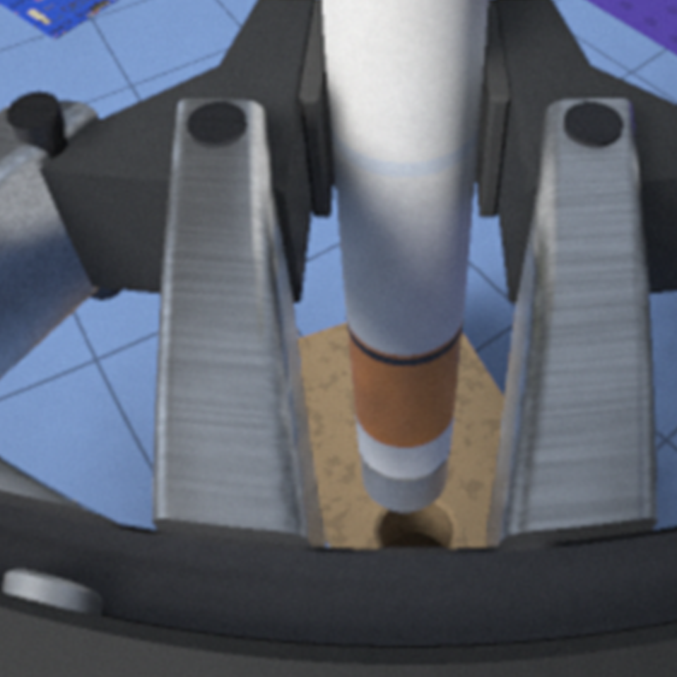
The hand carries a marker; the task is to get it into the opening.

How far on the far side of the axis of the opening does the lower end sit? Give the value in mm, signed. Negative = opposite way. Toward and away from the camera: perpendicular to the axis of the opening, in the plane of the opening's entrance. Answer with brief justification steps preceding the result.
Lower end at [404, 477], opening at [416, 530]
Gap along the axis ≈ 39.2 mm
Pushed straight in, it lands at [404, 537]
Its miss has a component of 7.8 px nearer to the camera
Scale that way ≈ 4.26 px/mm
Offset = 7.8 / 4.26 = 1.8 mm
Answer: -1.8
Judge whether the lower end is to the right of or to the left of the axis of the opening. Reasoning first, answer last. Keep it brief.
Lower end at [404, 477], opening at [416, 530]
Gap along the axis ≈ 39.2 mm
Pushed straight in, it lands at [404, 537]
Its miss has a component of 11.1 px to the left
Scale that way ≈ 4.93 px/mm
Offset = 11.1 / 4.93 = 2.3 mm
Answer: left
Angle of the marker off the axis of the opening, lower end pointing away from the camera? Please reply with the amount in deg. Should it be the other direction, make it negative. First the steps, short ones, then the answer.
If it were straight, the marker would be seen about 20° from end-on
It's seen about 24° from end-on
Its rear end leans 24 - 20 = 4° further from the camera, so its lower end points nearer to the camera
Answer: -4
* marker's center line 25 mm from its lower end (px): [404, 408]
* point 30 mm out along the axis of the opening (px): [418, 485]
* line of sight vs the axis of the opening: 16°
